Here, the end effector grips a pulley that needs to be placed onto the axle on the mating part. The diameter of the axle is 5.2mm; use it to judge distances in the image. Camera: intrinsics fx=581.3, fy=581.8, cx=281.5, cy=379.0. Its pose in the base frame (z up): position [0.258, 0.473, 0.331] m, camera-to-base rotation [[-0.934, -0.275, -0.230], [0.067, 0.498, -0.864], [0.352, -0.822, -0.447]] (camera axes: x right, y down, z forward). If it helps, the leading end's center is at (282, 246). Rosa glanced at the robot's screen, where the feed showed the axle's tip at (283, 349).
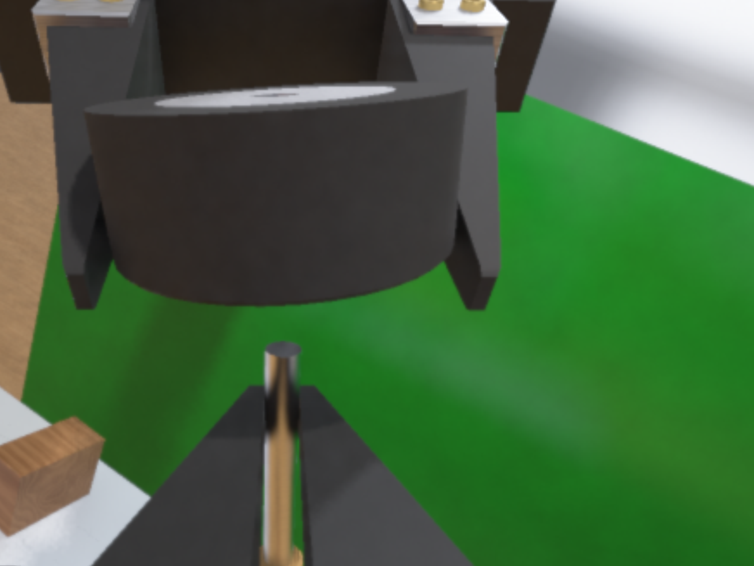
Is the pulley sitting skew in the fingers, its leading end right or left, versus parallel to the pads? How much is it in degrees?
right, 4°
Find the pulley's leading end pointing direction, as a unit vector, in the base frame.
[-0.40, 0.02, -0.92]
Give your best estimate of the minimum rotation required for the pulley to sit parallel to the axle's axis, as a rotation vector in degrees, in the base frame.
[0, -4, 0]
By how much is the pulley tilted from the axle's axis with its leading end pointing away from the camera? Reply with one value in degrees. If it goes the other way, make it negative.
0
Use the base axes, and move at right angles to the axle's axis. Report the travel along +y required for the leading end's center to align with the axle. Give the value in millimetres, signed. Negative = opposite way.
5.7
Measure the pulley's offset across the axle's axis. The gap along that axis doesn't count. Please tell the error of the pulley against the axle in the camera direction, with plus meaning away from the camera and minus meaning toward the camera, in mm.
+5.7 mm
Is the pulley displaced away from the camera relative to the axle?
Yes
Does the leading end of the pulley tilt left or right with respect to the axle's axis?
right
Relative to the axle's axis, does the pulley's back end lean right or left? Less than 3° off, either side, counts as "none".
left
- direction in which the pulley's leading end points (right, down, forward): [0.05, 0.87, 0.49]
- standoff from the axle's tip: 13.3 mm
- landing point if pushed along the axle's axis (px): (280, 332)
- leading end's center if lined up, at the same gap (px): (285, 258)
